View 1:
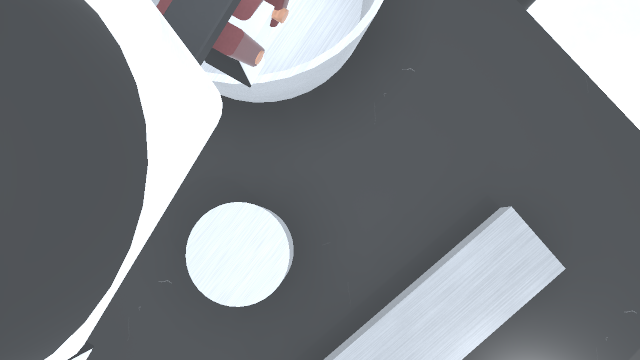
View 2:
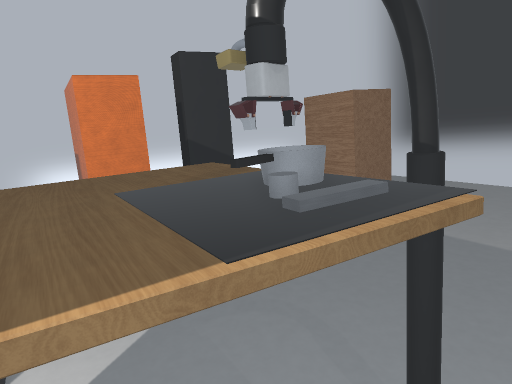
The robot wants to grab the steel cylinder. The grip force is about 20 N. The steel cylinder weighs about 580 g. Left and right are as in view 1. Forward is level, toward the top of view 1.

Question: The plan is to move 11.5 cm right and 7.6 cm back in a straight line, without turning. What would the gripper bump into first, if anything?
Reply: Nothing
